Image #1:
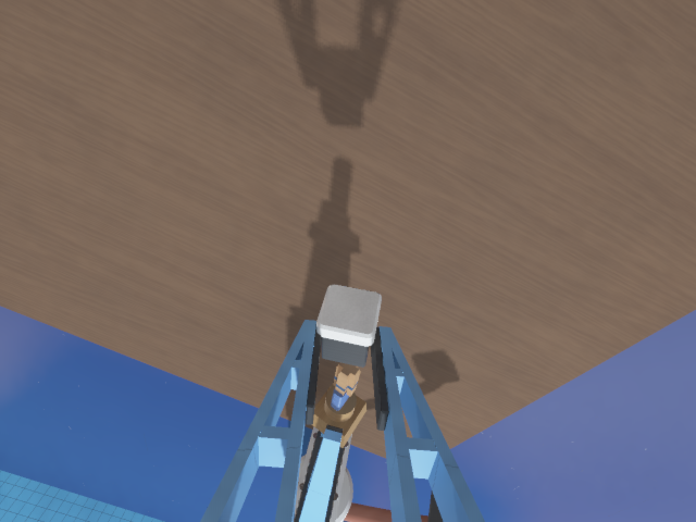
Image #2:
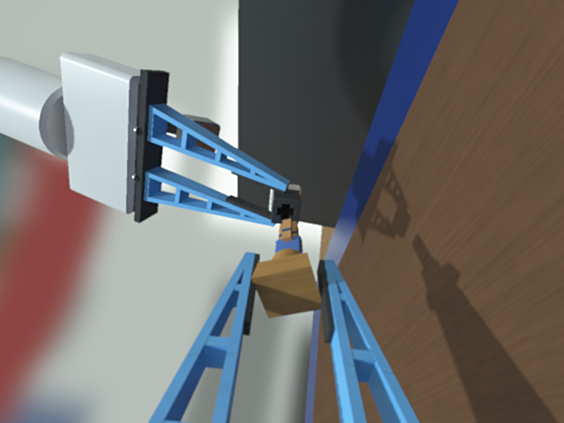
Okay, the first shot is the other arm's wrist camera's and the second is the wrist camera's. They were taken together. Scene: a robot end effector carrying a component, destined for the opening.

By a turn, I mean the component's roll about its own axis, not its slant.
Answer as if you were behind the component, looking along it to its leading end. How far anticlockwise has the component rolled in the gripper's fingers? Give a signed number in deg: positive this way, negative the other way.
21

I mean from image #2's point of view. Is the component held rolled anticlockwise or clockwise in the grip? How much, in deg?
Anticlockwise, 21°
